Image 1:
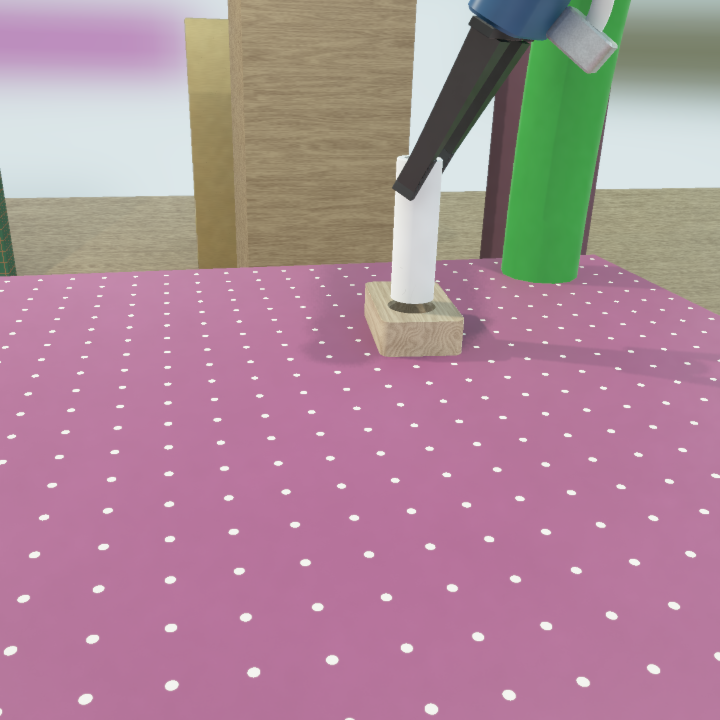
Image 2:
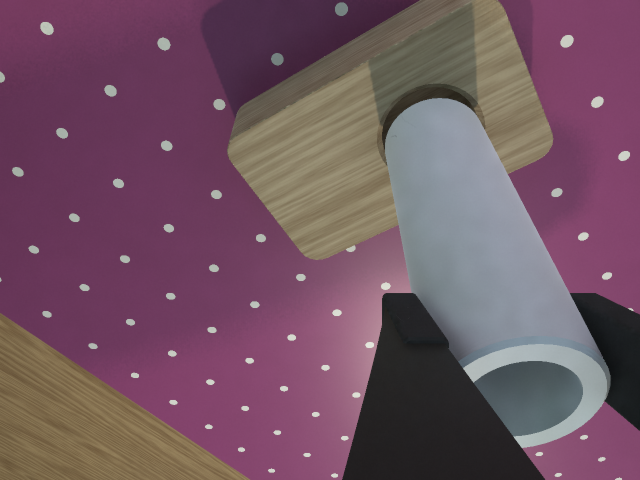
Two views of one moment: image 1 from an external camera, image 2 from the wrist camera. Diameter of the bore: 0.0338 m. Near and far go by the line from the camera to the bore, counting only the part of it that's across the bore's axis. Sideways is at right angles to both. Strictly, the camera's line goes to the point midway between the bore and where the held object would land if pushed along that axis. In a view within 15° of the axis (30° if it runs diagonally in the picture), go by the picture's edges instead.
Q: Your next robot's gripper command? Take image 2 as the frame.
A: It's lined up and straight, so slide it straight in.
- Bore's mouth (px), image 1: (411, 305)
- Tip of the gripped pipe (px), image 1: (412, 297)
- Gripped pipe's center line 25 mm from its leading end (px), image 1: (413, 266)
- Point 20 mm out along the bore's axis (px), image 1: (412, 281)
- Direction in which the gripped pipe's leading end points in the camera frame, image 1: [-0.03, 0.92, 0.39]
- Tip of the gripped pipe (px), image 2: (433, 144)
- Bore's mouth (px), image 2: (430, 135)
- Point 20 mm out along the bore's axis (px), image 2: (440, 163)
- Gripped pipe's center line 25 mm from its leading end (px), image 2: (446, 182)
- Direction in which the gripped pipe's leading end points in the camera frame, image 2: [0.00, -0.60, 0.80]
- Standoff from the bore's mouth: 7.1 mm
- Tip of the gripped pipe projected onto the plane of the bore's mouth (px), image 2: (430, 135)
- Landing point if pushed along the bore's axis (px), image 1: (411, 305)
